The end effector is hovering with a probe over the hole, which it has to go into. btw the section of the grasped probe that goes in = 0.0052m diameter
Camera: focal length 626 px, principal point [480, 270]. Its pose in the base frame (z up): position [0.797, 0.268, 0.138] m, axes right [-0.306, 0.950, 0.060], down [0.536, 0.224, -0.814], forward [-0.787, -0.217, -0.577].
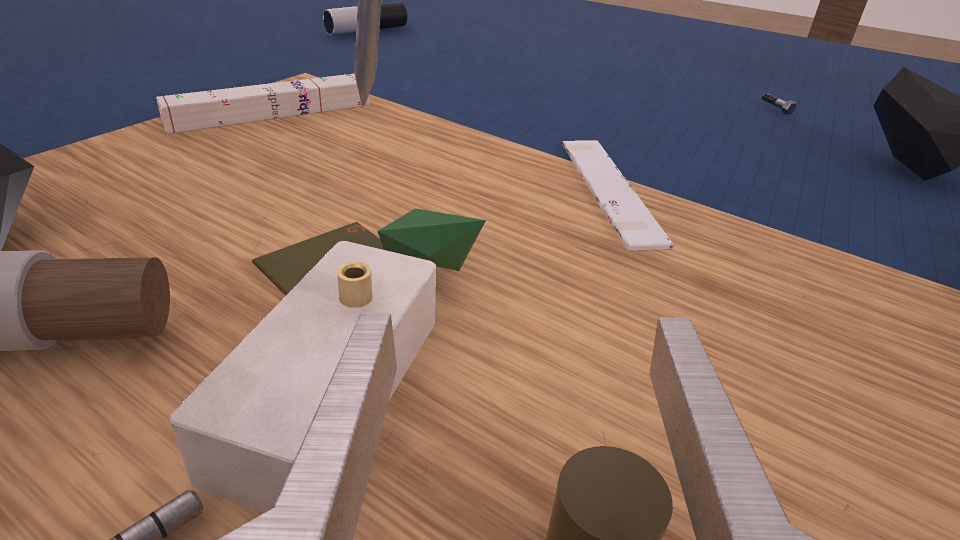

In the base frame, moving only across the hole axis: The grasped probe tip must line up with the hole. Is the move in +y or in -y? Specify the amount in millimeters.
-y, 2.5 mm
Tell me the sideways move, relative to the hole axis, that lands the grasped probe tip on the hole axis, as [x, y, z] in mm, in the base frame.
[5.7, -2.5, 0.0]
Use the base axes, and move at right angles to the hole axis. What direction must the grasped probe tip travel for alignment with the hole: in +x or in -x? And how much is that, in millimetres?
+x, 5.7 mm
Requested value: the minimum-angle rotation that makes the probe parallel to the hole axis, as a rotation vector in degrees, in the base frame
[5, 4, 0]
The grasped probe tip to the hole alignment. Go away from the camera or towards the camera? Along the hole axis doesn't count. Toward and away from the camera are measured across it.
Towards
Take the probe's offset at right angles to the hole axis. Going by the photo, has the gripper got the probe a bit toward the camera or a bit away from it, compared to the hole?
A bit away from the camera, 3.9 mm.
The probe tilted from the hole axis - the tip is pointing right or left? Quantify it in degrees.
Left, 6°
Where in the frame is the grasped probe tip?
[363, 105]
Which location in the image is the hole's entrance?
[354, 271]
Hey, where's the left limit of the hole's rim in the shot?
[343, 271]
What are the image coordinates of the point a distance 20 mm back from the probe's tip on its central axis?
[368, 20]
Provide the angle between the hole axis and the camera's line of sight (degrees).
55°
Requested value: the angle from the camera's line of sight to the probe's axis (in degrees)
71°
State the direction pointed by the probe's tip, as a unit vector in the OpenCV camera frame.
[-0.16, 0.83, 0.54]
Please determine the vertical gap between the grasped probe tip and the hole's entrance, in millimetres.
46.7 mm
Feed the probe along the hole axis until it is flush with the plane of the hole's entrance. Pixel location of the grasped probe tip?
[371, 262]
